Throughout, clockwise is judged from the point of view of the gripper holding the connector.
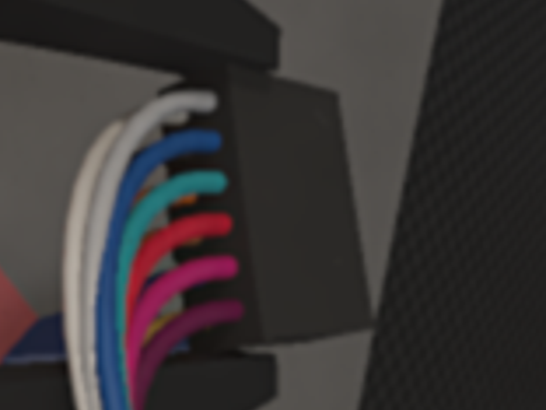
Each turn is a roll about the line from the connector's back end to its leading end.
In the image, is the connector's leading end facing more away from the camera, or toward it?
Away
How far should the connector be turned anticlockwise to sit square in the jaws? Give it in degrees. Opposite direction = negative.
-11
